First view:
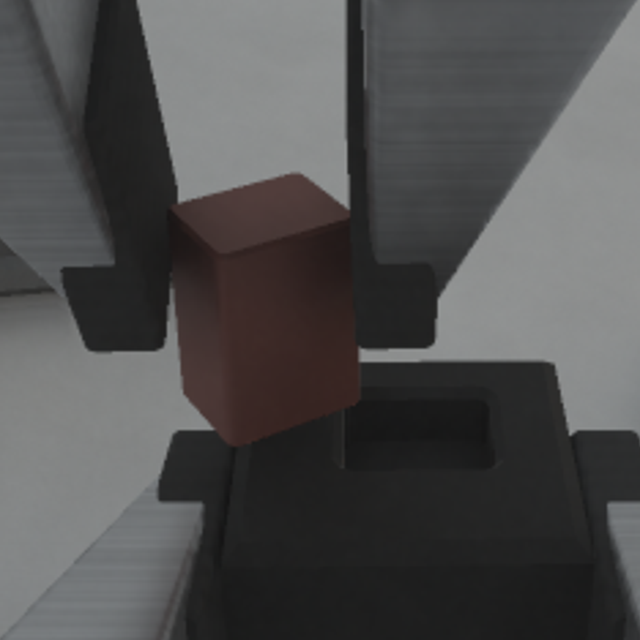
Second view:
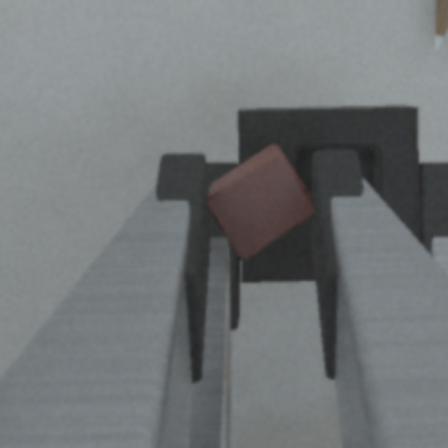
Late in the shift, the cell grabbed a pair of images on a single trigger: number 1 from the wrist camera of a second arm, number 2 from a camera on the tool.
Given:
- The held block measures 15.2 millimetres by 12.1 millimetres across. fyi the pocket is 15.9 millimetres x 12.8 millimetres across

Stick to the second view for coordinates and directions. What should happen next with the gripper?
Turn the held block 32° clockwise, as seen from its back end. Move the held block 15 mm to the right and 1 mm toward the top of the picture. Then guide it straight in.

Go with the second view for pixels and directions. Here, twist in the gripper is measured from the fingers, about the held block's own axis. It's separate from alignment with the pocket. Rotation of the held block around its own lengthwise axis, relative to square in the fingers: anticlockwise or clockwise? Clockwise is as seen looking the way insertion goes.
Anticlockwise

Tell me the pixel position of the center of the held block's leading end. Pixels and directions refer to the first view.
(271, 398)

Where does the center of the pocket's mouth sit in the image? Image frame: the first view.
(417, 426)

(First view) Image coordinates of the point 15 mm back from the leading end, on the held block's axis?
(264, 274)

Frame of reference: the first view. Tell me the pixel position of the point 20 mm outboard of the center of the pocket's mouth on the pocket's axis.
(419, 263)

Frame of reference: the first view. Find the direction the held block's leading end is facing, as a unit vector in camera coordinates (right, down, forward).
[-0.01, 0.83, 0.56]

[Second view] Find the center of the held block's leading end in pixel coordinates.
(259, 190)

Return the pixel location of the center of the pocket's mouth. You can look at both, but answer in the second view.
(337, 181)

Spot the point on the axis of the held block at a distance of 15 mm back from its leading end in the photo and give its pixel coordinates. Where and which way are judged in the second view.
(260, 201)

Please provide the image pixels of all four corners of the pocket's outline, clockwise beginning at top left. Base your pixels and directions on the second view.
(296, 149), (377, 148), (379, 213), (297, 215)

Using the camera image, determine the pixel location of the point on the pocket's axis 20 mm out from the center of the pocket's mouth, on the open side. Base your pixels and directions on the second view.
(348, 194)

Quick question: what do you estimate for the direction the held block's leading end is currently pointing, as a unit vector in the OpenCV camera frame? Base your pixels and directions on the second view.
[-0.02, 0.00, 1.00]

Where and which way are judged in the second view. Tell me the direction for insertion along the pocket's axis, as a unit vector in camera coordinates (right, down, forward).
[-0.01, 0.00, 1.00]

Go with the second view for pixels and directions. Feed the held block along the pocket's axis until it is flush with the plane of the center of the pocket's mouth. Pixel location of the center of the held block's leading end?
(259, 187)

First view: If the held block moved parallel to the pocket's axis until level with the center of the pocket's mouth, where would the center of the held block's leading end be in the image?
(273, 432)
